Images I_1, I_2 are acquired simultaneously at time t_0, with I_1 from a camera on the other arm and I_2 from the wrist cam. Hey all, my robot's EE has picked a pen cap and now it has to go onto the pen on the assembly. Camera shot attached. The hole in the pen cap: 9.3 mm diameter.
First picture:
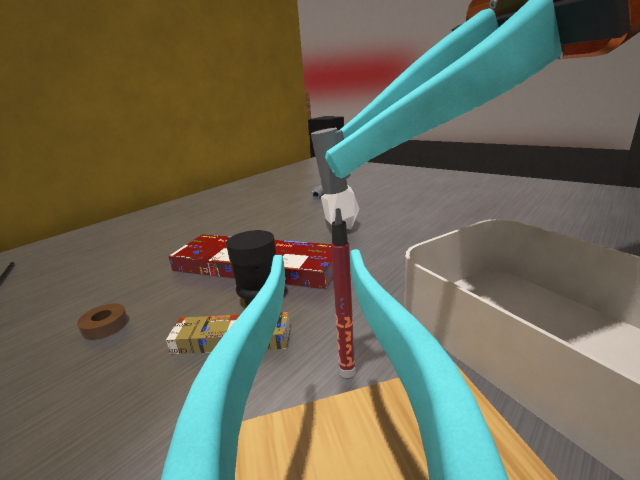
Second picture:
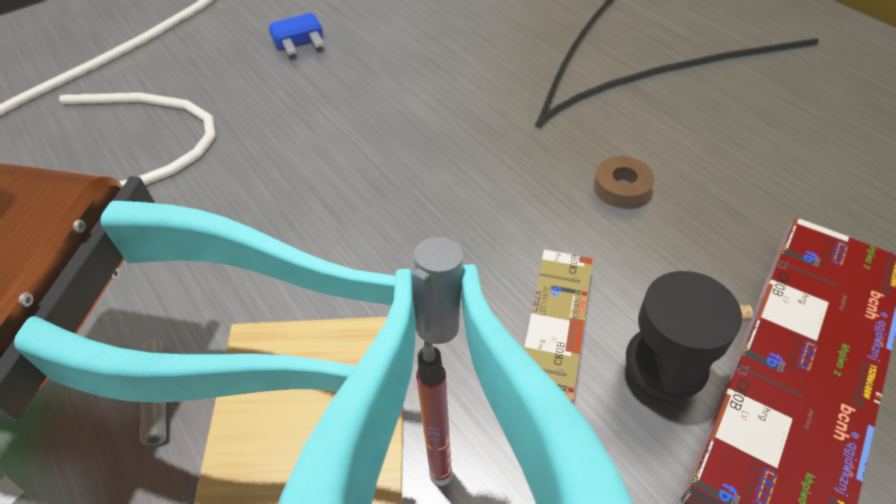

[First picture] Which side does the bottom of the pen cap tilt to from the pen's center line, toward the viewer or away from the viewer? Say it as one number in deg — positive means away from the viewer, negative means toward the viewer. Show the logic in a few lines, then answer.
If it were straight, the pen cap would be seen about 74° from end-on
It's seen about 75° from end-on
Its upper end leans 75 - 74 = 1° away from the viewer, so its bottom points toward the viewer
Final answer: -1

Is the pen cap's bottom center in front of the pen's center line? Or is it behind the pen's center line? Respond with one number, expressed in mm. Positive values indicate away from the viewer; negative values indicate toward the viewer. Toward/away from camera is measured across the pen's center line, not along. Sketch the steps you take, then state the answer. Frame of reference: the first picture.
The first picture: bottom at [335, 190], pen at [338, 209]
The second picture: bottom at [437, 327], pen at [427, 343]
Let g be the gap along the axis, d the offset away from the first picture's camera, and s the offset to the right in the first picture
s ≈ -0.7 mm
In the first picture it looks 9.7 mm out along the axis: 0.94 g + 0.33 d = 9.7
In the second picture it looks 3.2 mm across the axis (right is positive): 0.93 d - 0.35 s = 3.2
Solving: g = 9.2 mm, d = 3.2 mm
Final answer: 3.2
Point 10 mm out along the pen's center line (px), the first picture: [337, 190]
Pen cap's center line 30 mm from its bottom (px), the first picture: [324, 131]
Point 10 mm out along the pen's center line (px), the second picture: [426, 325]
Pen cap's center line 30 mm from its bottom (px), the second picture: [438, 254]
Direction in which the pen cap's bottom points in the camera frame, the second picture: [-0.02, 0.73, 0.68]
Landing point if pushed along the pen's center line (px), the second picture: [438, 343]
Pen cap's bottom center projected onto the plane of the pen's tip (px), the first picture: [336, 207]

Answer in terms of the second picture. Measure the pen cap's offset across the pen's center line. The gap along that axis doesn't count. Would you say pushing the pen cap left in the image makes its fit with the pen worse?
No

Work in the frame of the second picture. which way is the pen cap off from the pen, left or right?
right
